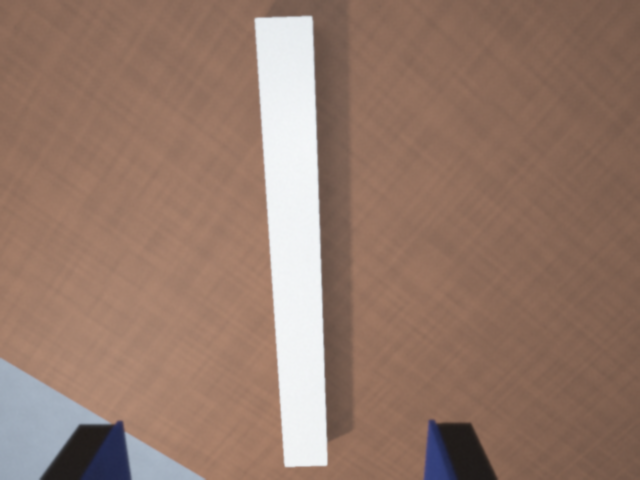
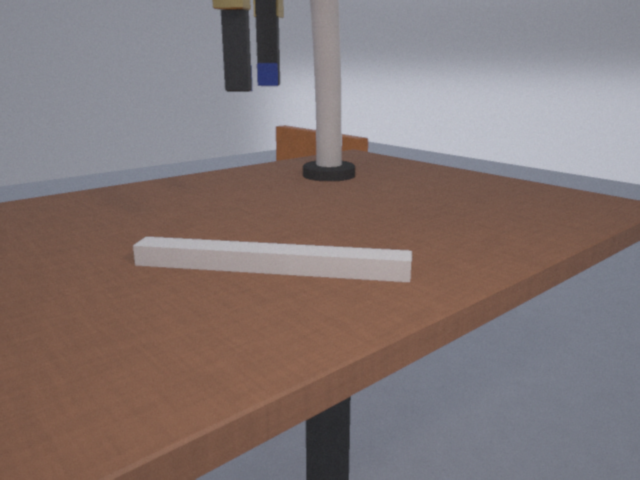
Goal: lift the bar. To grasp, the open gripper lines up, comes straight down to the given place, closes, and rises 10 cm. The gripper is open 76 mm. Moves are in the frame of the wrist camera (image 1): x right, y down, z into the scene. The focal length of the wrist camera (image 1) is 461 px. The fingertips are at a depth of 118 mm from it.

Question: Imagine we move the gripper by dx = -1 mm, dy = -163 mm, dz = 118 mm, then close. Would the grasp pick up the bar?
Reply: Yes.
